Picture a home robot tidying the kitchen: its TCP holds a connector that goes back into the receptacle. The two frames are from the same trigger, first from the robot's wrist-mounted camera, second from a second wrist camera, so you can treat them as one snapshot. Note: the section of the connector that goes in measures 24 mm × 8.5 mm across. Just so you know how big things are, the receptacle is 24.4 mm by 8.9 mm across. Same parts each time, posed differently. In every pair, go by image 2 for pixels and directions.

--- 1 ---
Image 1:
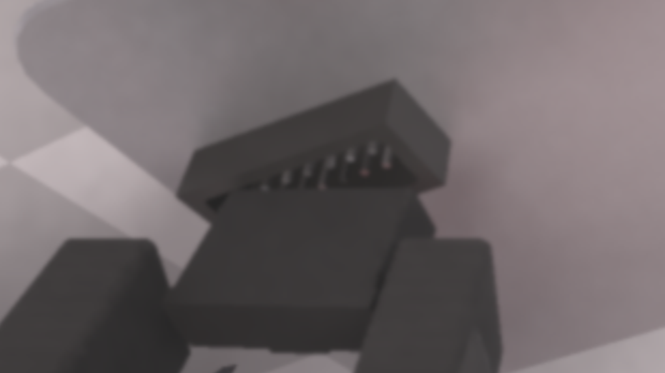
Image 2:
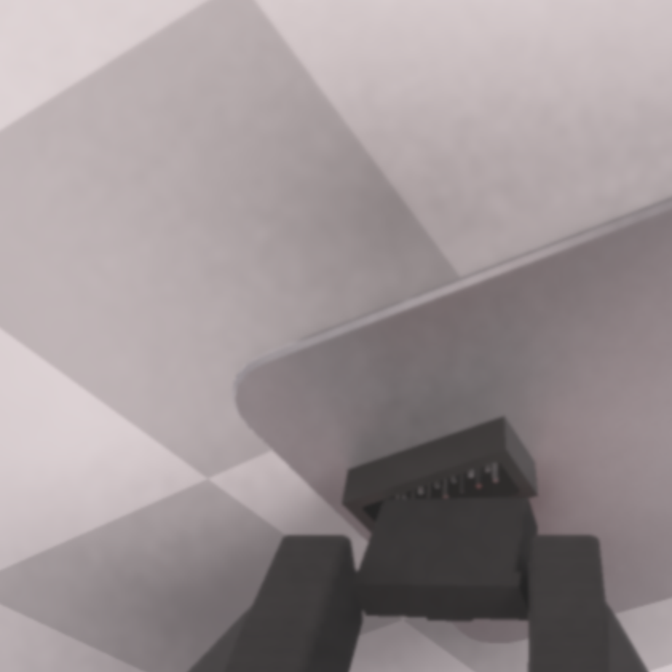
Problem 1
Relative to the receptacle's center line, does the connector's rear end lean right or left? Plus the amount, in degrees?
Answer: 11.9° left
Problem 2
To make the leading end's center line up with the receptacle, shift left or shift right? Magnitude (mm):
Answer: 3.2 mm left
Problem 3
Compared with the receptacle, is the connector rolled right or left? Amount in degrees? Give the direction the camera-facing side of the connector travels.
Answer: 11.0° right
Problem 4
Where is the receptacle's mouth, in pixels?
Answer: (441, 499)
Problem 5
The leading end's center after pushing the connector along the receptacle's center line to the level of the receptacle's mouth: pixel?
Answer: (461, 499)
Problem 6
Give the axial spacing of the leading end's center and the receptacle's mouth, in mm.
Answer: 2.7

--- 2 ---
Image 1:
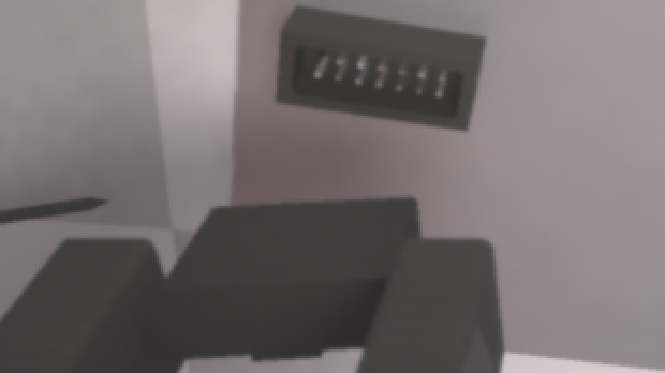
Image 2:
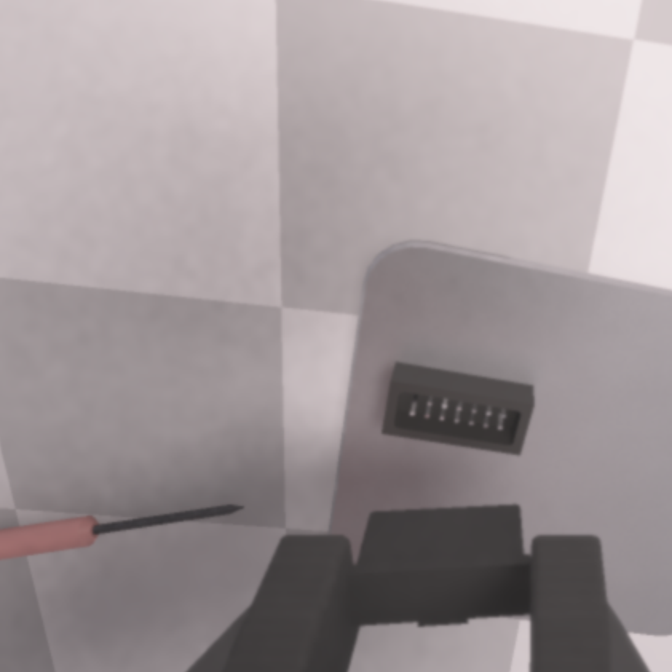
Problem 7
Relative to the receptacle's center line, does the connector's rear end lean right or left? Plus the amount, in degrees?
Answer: 0.8° right
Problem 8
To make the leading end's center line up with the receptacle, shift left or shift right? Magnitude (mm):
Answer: 0.1 mm left
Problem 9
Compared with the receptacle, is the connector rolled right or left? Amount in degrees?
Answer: 13.1° left
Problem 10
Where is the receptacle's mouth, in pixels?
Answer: (457, 419)
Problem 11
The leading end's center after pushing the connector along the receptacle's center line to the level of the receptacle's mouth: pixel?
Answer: (458, 419)
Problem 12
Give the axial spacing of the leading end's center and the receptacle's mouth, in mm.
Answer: 28.5

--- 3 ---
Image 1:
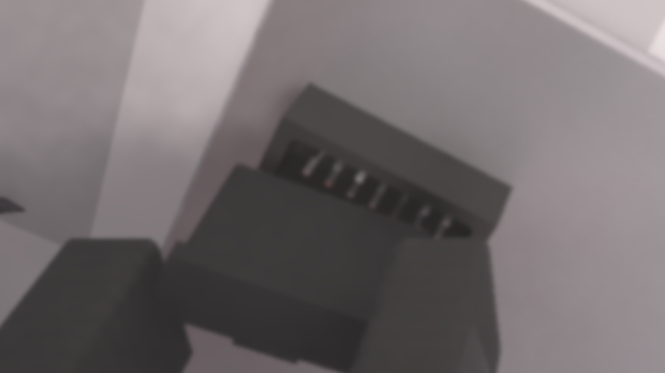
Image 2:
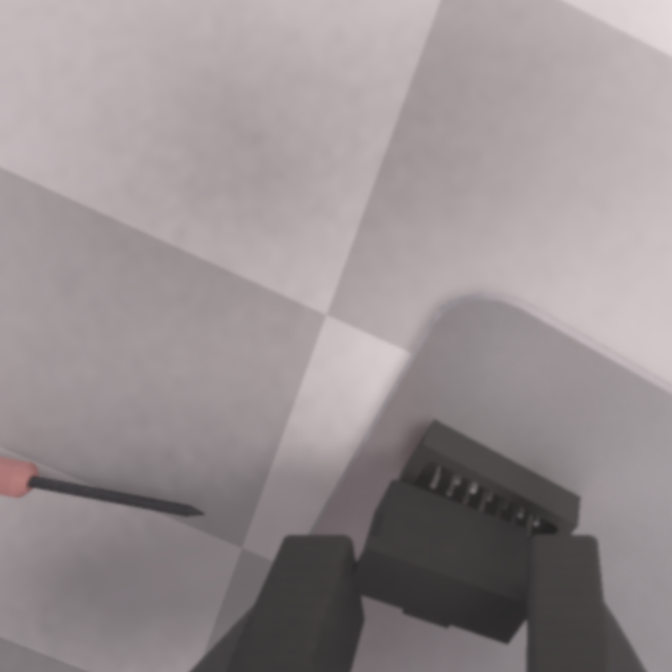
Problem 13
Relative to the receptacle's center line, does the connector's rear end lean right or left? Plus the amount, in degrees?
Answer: 6.6° right
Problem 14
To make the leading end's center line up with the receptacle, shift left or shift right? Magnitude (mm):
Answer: 4.3 mm right
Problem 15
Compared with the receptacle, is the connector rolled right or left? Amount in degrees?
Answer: 2.6° left
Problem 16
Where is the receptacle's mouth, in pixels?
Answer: (483, 511)
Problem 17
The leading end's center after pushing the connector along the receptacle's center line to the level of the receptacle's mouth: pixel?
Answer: (456, 508)
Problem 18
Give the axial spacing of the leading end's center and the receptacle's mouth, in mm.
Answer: 2.9

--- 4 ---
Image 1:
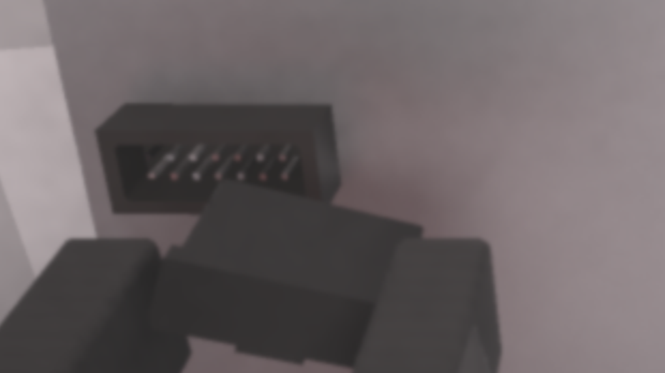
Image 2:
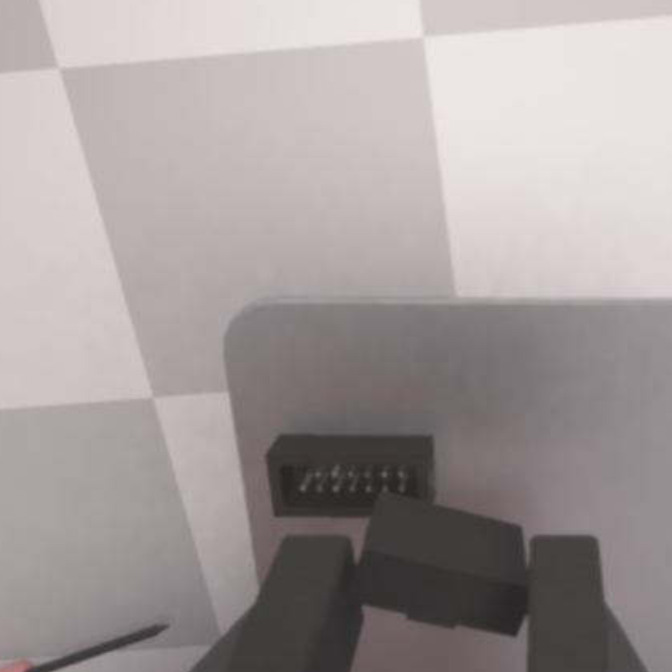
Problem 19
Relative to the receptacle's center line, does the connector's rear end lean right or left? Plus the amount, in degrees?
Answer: 6.0° right
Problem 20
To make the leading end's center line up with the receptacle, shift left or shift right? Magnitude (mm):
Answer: 17.6 mm left
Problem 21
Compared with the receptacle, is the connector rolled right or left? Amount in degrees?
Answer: 20.9° right
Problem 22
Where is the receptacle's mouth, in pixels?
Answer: (349, 486)
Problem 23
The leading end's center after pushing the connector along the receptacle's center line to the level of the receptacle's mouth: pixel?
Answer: (454, 482)
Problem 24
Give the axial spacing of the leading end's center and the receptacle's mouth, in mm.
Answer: 12.7
